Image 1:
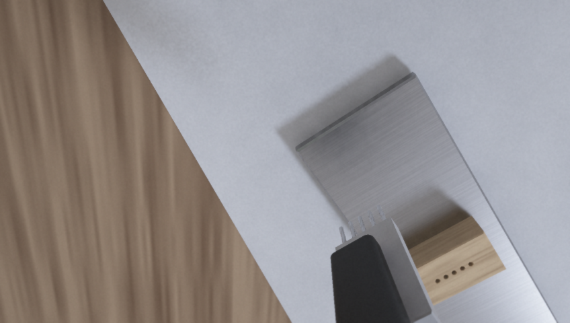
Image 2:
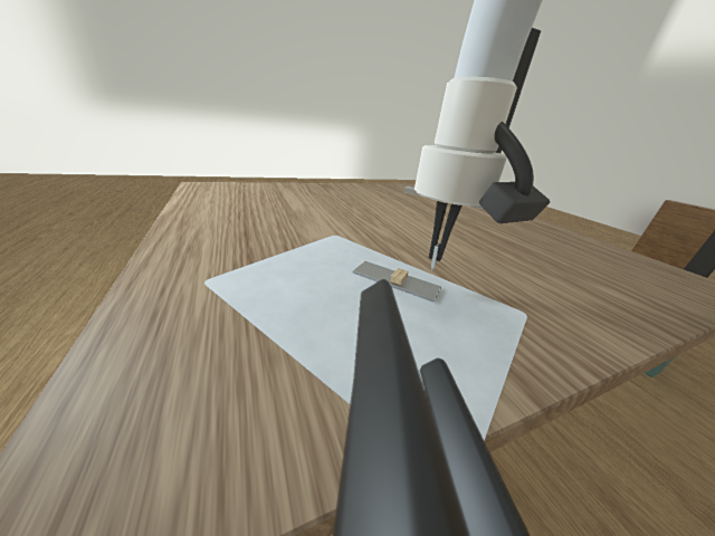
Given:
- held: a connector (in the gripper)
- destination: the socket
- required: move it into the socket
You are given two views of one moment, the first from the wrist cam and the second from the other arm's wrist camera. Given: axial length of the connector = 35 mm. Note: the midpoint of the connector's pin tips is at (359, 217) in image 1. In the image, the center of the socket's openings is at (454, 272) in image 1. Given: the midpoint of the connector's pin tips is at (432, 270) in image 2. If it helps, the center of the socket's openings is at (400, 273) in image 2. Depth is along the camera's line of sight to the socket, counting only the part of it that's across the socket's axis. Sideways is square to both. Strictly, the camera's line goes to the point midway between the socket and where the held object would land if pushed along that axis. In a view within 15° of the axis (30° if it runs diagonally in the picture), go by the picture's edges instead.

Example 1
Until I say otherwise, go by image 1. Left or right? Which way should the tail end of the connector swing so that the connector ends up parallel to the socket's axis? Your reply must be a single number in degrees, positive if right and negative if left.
0

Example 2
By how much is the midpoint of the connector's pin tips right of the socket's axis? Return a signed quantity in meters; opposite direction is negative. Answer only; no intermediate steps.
-0.0156

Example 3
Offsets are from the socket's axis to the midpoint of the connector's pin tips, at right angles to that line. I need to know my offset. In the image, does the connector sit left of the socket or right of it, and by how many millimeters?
Left of it, 15.6 mm

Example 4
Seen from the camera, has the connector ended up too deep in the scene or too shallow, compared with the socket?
Too shallow

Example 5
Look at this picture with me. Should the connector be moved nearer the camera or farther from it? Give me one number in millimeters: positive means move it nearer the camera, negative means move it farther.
-35.4 mm

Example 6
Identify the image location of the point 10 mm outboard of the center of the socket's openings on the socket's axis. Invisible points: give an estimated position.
(467, 296)

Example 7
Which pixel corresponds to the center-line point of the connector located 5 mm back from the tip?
(363, 230)

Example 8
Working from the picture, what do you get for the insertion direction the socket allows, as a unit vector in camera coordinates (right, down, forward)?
[0.00, -0.39, 0.92]

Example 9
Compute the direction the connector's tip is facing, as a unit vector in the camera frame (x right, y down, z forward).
[-0.03, -0.44, 0.90]

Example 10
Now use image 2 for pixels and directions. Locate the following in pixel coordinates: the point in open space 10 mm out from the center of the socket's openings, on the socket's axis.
(401, 266)

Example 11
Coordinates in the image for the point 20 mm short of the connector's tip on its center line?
(435, 256)

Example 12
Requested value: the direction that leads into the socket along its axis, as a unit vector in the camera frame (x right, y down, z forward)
[-0.09, 0.87, 0.48]

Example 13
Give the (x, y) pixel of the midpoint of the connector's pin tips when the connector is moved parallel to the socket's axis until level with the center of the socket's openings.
(430, 279)

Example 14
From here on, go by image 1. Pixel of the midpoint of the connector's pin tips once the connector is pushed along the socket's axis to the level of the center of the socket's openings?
(352, 193)
